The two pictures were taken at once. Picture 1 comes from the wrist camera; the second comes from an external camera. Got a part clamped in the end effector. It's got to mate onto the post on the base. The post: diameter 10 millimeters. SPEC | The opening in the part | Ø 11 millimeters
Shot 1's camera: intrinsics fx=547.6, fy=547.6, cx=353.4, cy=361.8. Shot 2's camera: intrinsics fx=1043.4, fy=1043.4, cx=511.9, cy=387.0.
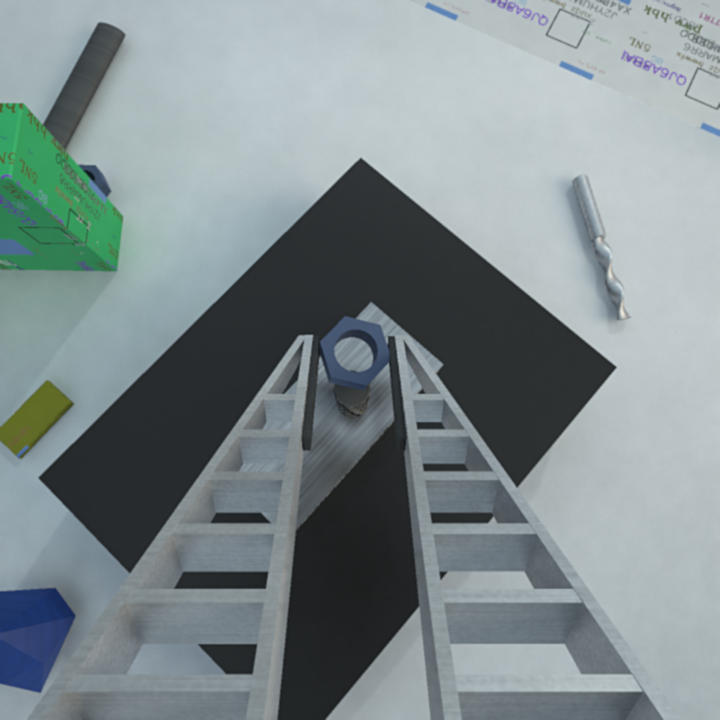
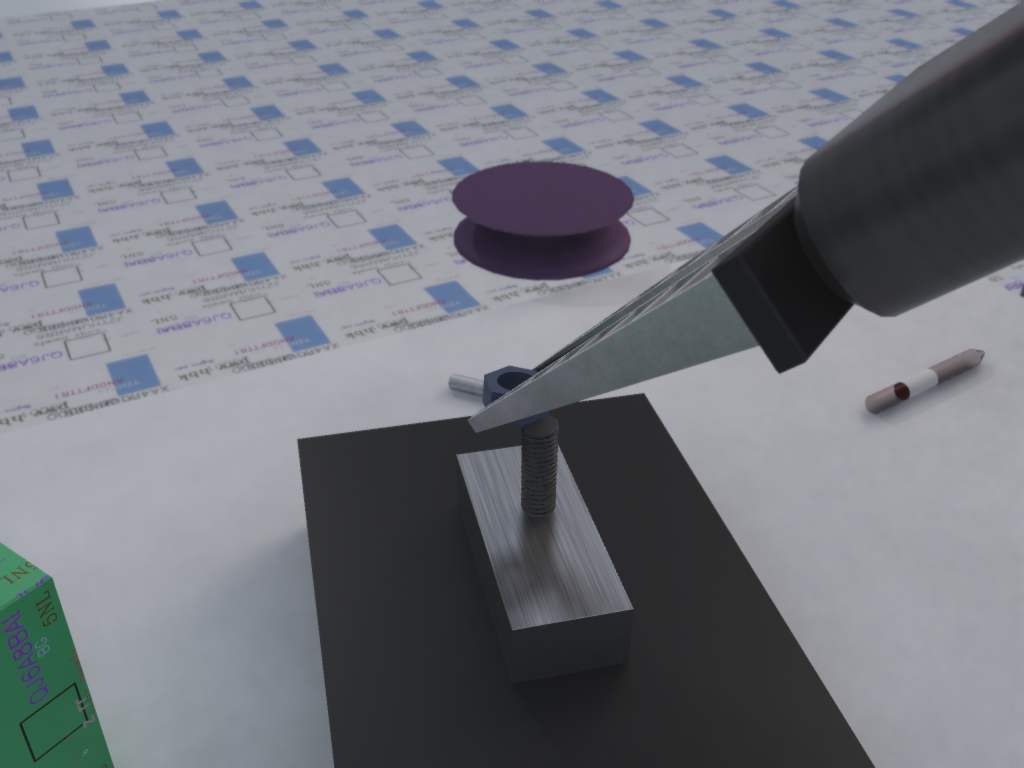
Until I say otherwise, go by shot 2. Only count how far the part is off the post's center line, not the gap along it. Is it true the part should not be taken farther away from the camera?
Yes

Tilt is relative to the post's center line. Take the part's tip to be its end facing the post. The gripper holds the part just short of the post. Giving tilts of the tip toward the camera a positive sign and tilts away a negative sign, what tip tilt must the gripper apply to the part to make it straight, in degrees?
-5°

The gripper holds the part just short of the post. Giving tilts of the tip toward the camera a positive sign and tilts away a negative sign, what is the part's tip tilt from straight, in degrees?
+5°

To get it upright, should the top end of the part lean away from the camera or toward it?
toward

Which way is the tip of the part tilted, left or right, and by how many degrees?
Left, 4 degrees

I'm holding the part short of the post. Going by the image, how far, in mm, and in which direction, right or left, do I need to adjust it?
7 mm, right
